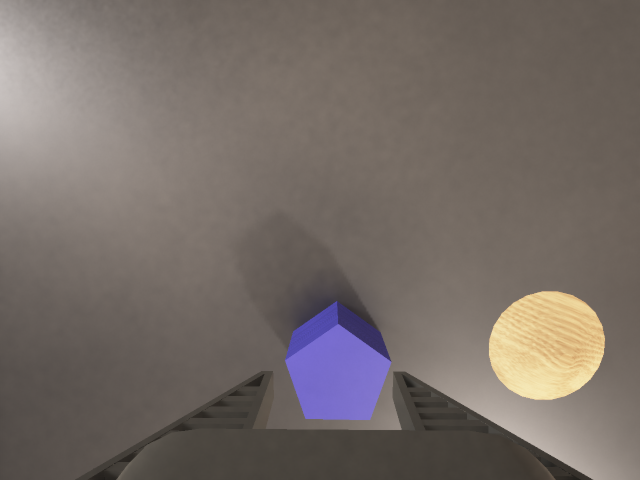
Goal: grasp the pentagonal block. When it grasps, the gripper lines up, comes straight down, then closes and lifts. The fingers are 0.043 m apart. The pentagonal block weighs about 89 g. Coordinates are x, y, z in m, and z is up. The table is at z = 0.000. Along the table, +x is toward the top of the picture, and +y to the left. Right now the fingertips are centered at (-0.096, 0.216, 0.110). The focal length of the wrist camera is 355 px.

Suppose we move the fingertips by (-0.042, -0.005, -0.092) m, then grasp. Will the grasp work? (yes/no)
no

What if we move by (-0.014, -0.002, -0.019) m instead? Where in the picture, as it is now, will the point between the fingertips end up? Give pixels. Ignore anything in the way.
(337, 391)

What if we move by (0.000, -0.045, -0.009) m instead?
(449, 374)
